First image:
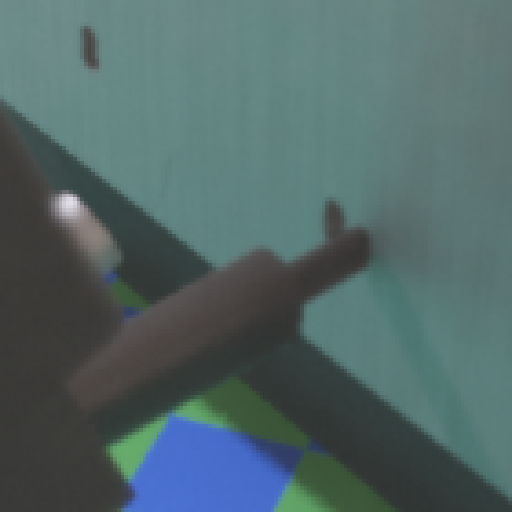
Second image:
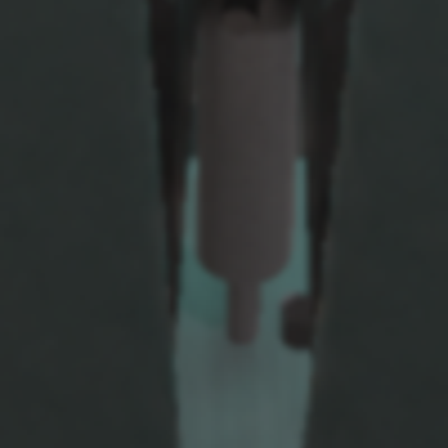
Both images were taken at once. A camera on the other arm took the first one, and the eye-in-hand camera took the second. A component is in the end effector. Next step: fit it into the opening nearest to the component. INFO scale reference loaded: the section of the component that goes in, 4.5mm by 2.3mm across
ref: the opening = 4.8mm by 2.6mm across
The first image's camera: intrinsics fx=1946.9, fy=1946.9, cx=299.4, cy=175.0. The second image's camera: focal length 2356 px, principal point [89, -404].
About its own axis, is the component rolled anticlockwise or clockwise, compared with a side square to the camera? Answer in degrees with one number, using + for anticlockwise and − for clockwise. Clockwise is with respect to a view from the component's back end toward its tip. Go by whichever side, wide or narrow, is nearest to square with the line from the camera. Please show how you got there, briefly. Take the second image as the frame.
Across its tip, its midline runs from [227, 318] to [260, 322]
Square to the camera, that would run from [227, 320] to [260, 321]
So it's rolled about 5° clockwise
=> -5
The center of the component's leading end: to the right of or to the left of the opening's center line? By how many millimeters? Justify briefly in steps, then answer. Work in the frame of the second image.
Tip at [243, 320], opening at [298, 321]
Gap along the axis ≈ 0.3 mm
Pushed straight in, it lands at [243, 323]
Its miss has a component of 54.6 px to the left
Scale that way ≈ 14.53 px/mm
Offset = 54.6 / 14.53 = 3.8 mm
=> 3.8 mm left
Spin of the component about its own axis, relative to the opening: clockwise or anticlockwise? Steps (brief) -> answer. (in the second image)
Across its tip, its midline runs from [227, 318] to [260, 322]
Matched to the opening, that would run from [227, 320] to [260, 320]
So it's rolled about 8° clockwise
=> Clockwise
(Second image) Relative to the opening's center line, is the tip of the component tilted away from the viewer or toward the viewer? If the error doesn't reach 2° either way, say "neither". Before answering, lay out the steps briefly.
Tip at [243, 320]
20 mm back along its center line: [247, 116]
If it were straight, that would be at [249, 133]
The difference has a component of 17.5 px away from the viewer
At about 12.37 px/mm, that's 17.5 / 12.37 = 1.4 mm
Its back end leans asin(1.4 / 20) = 4° that way, so its tip points toward the viewer
=> Toward
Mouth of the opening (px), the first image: [334, 225]
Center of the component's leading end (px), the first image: [362, 246]
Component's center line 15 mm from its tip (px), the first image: [215, 329]
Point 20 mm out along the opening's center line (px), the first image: [136, 319]
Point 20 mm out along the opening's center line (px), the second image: [308, 134]
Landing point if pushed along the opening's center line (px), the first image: [364, 245]
